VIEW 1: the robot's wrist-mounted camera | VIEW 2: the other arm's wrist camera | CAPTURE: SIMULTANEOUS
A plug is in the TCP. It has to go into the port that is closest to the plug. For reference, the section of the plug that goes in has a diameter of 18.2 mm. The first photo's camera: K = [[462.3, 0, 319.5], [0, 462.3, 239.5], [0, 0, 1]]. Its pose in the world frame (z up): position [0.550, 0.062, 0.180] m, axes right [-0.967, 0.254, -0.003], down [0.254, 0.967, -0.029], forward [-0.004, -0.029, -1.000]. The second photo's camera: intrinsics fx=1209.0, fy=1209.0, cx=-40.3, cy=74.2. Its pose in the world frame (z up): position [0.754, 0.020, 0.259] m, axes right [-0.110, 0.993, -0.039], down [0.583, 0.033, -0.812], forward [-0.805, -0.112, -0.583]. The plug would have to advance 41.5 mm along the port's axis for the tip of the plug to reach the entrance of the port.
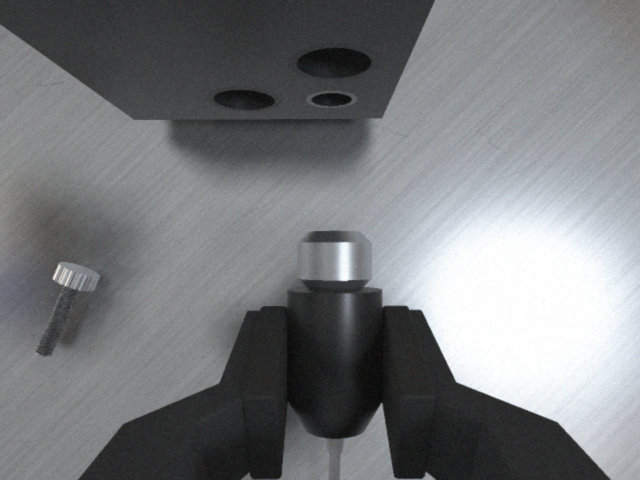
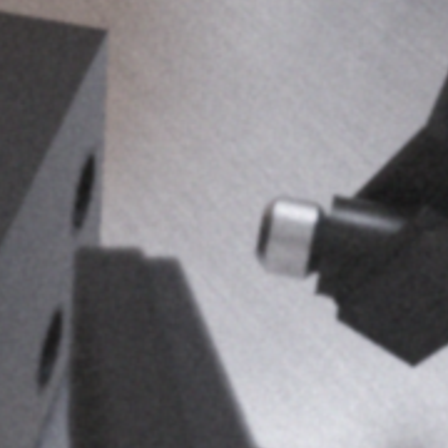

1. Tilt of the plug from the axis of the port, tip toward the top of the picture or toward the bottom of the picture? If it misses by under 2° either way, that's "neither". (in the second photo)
neither
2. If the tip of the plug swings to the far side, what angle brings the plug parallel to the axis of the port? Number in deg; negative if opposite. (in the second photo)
0
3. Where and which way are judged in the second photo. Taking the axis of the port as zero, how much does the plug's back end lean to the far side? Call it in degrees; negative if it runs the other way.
0
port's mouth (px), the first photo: [333, 64]
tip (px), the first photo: [334, 231]
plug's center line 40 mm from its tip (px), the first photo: [334, 397]
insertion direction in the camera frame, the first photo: [0.00, -1.00, 0.03]
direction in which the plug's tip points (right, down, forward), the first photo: [0.00, -1.00, 0.03]
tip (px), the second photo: [260, 230]
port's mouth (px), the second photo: [84, 192]
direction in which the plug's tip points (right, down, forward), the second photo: [-0.93, -0.18, 0.31]
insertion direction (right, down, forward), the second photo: [-0.93, -0.18, 0.31]
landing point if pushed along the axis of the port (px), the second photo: [84, 192]
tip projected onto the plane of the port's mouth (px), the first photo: [333, 64]
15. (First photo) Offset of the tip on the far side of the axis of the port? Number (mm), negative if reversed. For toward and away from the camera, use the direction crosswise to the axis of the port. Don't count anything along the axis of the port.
0.0
